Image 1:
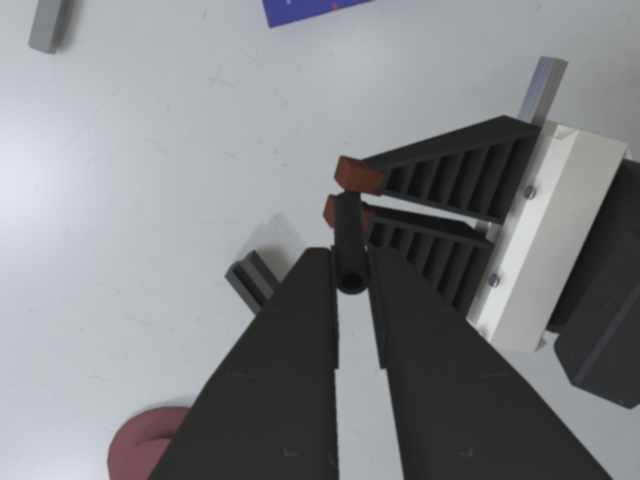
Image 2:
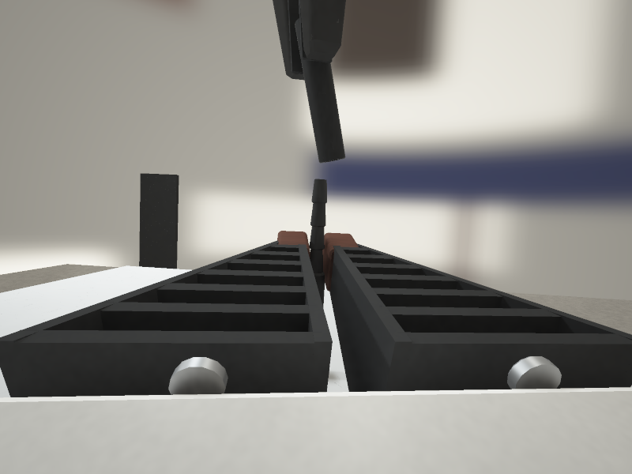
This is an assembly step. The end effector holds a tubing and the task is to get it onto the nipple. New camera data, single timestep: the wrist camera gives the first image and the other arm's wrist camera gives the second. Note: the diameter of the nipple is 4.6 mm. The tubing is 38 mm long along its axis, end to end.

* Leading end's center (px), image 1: (346, 203)
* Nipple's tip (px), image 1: (357, 214)
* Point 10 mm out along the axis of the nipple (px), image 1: (360, 223)
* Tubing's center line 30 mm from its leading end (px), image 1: (351, 262)
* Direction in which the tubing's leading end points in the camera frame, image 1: [0.00, -0.55, 0.84]
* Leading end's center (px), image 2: (332, 160)
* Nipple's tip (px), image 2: (320, 179)
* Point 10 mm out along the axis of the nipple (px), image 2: (322, 143)
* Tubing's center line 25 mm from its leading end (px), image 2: (317, 71)
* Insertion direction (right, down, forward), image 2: [-0.05, 0.99, 0.12]
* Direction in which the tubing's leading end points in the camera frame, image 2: [0.18, 0.96, 0.20]
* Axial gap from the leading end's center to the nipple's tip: 6.2 mm
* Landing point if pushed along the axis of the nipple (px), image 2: (331, 181)
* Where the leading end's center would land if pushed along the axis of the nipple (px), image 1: (345, 197)
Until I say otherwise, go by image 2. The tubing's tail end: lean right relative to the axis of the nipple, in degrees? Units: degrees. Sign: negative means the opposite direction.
-13
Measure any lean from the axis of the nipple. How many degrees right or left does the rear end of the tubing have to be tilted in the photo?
13° right.
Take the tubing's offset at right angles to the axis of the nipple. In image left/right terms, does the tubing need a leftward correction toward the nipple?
Yes
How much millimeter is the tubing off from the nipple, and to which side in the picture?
3.2 mm to the right
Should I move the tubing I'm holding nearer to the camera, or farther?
I should move it nearer.
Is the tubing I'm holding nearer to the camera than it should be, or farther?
It's farther than it should be.
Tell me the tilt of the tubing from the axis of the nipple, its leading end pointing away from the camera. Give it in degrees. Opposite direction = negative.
6
